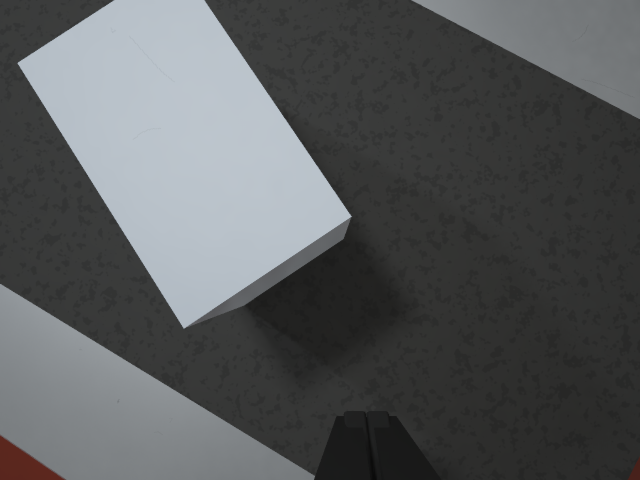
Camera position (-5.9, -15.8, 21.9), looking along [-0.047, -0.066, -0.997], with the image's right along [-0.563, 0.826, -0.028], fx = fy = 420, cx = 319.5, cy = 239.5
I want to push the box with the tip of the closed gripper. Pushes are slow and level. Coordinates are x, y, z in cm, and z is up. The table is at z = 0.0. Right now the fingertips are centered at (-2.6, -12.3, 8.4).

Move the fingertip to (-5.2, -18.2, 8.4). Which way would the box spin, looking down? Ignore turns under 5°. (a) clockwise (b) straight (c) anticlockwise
b

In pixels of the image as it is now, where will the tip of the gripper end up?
(260, 248)
